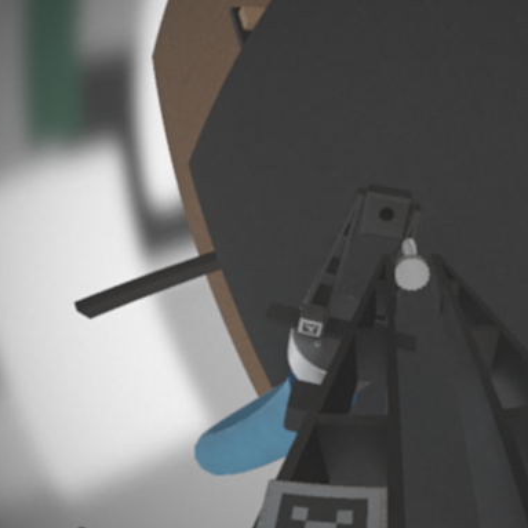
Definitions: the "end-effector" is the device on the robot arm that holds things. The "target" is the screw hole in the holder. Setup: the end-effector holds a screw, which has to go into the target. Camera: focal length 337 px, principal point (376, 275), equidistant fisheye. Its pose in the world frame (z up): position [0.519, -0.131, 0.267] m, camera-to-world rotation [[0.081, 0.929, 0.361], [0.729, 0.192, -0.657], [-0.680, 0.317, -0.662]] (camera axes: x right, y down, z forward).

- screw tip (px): (409, 243)
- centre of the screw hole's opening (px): (386, 214)
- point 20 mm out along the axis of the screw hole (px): (387, 226)
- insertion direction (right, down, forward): [0.02, -0.45, 0.90]
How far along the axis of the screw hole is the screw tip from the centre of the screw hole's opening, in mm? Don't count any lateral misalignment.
Can't tell exactly from this far: probably 2 to 20 mm. A closer look would help.
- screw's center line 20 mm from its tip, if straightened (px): (412, 260)
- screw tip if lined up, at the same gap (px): (386, 220)
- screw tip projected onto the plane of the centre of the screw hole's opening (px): (407, 237)
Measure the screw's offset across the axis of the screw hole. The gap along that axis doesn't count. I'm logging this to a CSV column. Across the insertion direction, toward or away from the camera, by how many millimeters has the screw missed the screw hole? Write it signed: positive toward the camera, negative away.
-13.7
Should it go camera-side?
Yes.
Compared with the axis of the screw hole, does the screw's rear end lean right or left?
left
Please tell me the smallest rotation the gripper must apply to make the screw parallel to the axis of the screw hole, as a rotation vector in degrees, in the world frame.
[-2, 0, 0]
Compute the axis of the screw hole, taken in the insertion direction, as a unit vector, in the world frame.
[-0.09, -0.66, -0.75]
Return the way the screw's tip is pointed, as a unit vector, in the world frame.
[-0.09, -0.63, -0.77]
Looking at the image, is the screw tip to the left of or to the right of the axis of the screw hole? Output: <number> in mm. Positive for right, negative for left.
9.3
